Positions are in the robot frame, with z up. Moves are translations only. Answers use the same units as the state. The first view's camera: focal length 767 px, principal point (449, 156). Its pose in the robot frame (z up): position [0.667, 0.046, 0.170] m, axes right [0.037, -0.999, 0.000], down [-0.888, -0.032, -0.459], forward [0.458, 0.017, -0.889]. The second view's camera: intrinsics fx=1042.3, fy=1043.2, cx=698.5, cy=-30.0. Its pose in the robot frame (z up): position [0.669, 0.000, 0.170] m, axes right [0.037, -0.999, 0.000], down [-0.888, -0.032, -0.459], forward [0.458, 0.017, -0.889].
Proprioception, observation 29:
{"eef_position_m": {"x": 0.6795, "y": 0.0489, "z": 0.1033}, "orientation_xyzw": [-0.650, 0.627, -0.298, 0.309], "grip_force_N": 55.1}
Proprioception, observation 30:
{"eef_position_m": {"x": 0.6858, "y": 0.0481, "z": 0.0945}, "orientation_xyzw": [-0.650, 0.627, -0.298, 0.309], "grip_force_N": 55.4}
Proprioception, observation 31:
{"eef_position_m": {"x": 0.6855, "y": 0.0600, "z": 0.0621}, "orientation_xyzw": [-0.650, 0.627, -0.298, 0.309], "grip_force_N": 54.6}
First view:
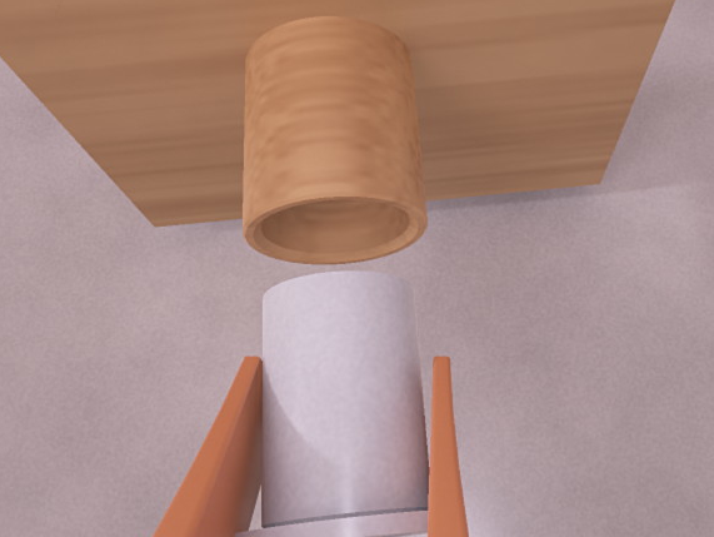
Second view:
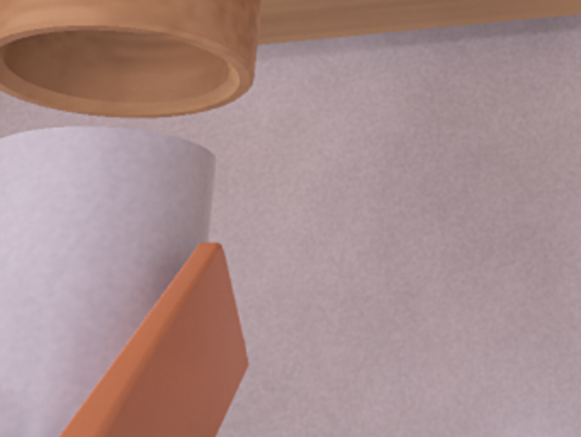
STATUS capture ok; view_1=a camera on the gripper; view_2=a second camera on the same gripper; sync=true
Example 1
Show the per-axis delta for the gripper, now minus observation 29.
{"x": 0.0060, "y": 0.0111, "z": -0.0412}
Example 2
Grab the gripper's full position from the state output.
{"x": 0.6855, "y": 0.0600, "z": 0.0621}
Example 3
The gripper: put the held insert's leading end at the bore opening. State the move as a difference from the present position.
{"x": 0.0093, "y": 0.0013, "z": 0.0000}
